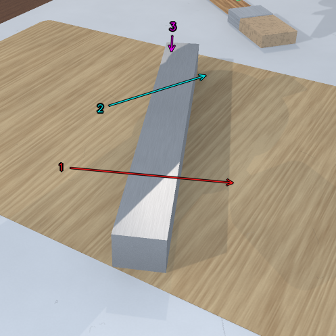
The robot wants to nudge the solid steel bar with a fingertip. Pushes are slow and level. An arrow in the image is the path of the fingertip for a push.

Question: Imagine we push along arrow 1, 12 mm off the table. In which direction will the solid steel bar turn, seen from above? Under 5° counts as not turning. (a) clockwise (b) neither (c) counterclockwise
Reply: c
